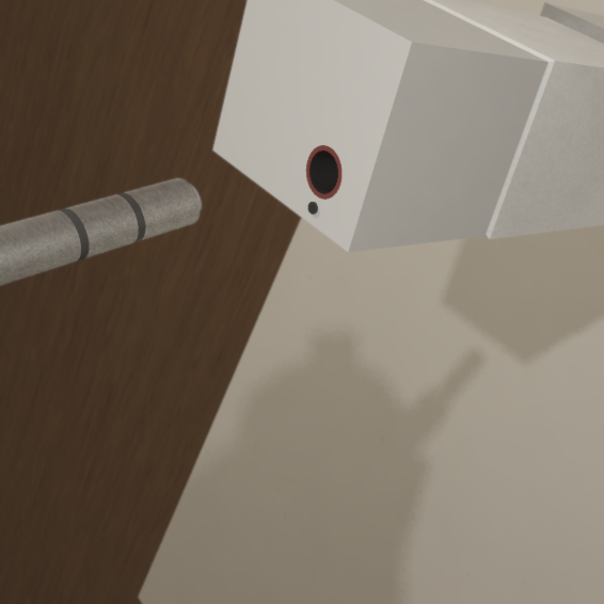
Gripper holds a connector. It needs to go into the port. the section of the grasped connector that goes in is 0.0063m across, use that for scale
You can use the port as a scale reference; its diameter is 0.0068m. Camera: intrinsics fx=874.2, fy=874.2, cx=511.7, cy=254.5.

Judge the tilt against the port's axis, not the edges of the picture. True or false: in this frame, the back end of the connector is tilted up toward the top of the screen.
False
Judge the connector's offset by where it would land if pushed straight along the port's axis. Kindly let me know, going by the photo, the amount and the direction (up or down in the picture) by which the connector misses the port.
Down, 3.2 mm
